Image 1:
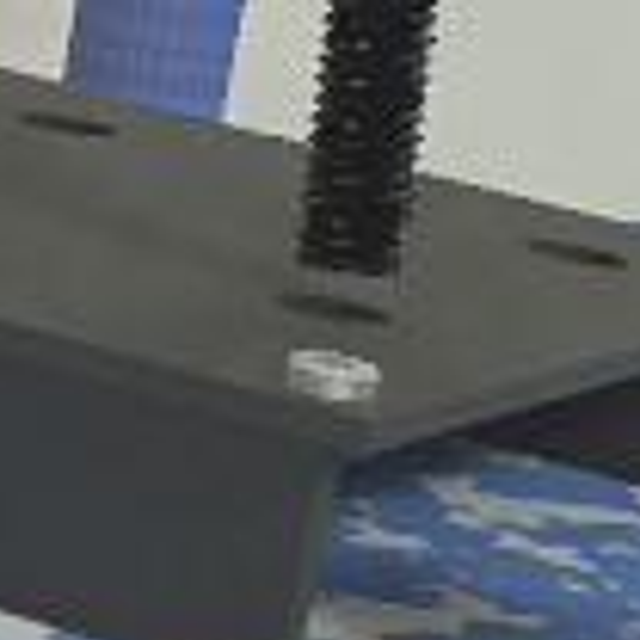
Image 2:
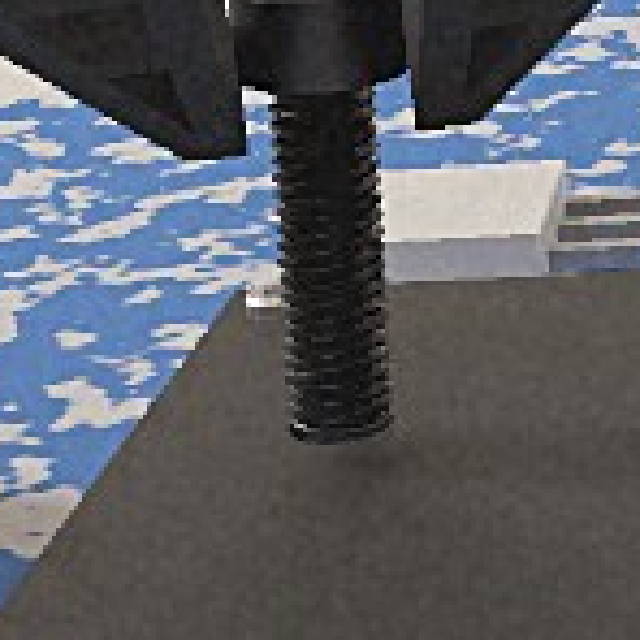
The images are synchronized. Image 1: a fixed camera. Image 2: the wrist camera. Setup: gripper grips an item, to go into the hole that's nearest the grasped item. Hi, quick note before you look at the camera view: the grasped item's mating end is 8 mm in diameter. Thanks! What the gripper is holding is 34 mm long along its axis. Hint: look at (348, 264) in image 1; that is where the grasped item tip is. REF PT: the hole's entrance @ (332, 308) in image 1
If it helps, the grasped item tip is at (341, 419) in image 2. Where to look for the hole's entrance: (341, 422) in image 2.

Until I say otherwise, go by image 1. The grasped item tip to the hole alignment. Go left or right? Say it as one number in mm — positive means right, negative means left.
-0.5
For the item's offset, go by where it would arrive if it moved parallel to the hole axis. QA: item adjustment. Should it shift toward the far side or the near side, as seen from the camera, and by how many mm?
Near side, 4.8 mm
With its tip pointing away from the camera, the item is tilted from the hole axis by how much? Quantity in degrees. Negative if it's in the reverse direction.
1
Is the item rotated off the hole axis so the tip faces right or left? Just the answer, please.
Right
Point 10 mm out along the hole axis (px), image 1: (363, 157)
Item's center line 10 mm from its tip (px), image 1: (368, 113)
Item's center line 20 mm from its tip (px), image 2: (325, 160)
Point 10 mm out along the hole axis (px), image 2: (323, 300)
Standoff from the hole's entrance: 2.2 mm
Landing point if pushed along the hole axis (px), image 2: (345, 447)
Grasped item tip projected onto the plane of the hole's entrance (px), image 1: (342, 297)
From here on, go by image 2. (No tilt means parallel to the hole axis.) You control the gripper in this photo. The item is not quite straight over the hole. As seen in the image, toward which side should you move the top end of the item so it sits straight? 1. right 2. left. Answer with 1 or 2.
2
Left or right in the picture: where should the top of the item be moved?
Left
